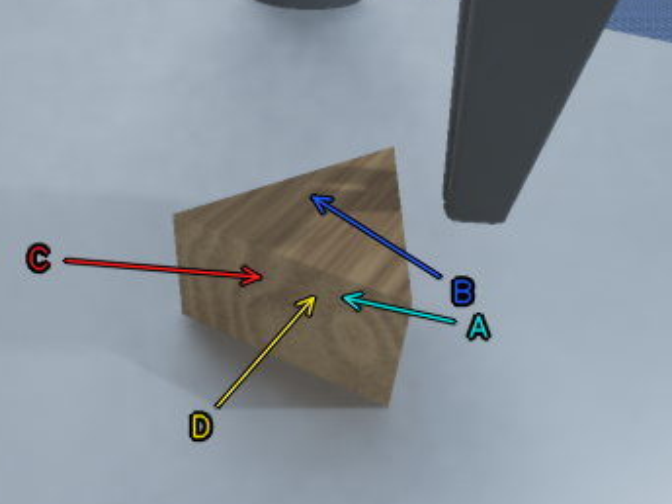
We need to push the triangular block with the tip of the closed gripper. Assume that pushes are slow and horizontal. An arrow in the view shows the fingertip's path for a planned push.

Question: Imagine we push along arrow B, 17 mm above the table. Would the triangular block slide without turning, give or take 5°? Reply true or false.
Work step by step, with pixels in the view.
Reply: The push goes from (439, 276) to (313, 197).
In the view, it goes mostly left.
The center of mass is at (320, 264).
The push's line passes above the center of mass.
Pushing left, above the center of mass, turns it counterclockwise.
Answer: false
